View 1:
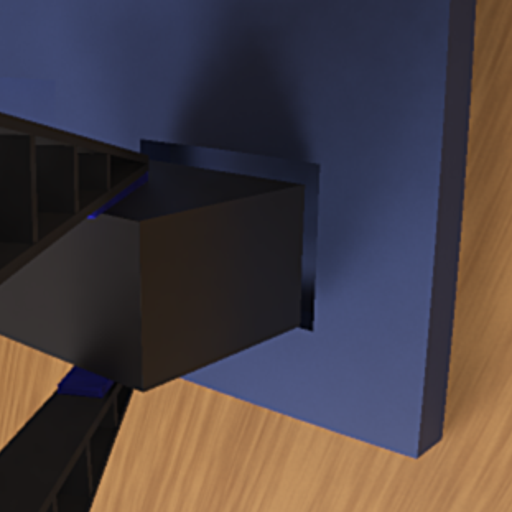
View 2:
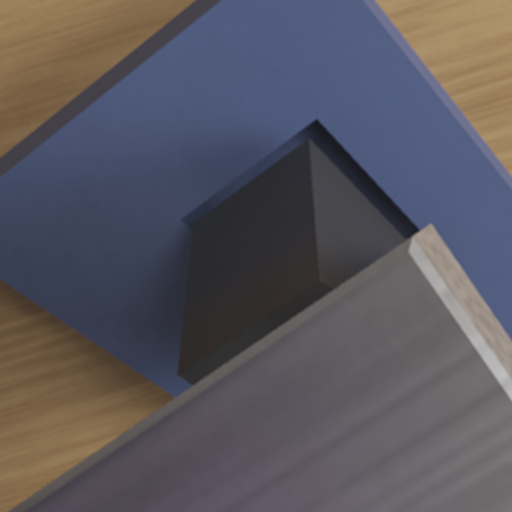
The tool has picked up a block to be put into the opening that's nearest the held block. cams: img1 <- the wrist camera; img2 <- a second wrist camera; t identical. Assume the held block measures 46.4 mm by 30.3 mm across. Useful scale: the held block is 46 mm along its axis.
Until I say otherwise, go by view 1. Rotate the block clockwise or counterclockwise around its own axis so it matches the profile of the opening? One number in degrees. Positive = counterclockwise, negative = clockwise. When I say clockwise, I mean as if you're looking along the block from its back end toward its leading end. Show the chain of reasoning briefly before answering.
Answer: Across its leading end, its midline runs from (216, 303) to (218, 170)
Matched to the opening, that would run from (216, 303) to (218, 170)
So it's rolled about 0°
Answer: 0
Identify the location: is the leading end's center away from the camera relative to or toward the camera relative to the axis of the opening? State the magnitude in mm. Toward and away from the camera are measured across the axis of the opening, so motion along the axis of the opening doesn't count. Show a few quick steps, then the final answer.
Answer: View 1: leading end at (217, 238), opening at (221, 229)
View 2: leading end at (327, 254), opening at (332, 251)
Let g be the gap along the axis, d the offset away from view 1's camera, and s the offset downward in view 1
s ≈ 1.6 mm
In view 1 it looks 1.3 mm out along the axis: 0.68 g + 0.74 d = 1.3
In view 2 it looks -1.1 mm across the axis (right is positive): 0.83 d + 0.55 s = -1.1
Solving: g = 4.5 mm, d = -2.4 mm
Answer: toward, 2.4 mm
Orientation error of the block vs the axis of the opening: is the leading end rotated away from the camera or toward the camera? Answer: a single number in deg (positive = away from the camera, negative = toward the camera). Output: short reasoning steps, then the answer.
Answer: If it were straight, the block would be seen about 43° from end-on
It's seen about 43° from end-on
Its back end leans 43 - 43 = 0°
Answer: 0
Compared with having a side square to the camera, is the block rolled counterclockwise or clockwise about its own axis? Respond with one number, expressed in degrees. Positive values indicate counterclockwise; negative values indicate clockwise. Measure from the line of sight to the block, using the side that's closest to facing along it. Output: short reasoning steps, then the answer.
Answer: Across its leading end, its midline runs from (216, 303) to (218, 170)
Square to the camera, that would run from (235, 304) to (200, 171)
So it's rolled about 21° clockwise
Answer: -21
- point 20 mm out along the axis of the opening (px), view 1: (159, 246)
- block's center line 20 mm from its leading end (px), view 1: (153, 255)
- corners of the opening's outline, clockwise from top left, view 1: (140, 138), (320, 163), (313, 332), (141, 284)
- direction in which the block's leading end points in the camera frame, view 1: [0.58, -0.21, 0.79]
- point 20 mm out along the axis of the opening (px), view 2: (338, 307)
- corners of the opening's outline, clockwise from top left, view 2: (180, 219), (316, 118), (466, 280), (345, 359)
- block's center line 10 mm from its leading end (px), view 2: (330, 281)
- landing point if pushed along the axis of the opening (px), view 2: (326, 242)
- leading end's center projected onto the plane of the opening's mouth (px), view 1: (230, 234)
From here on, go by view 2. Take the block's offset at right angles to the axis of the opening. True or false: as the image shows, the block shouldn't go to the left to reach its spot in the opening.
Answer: True
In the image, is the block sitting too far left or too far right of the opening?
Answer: Left
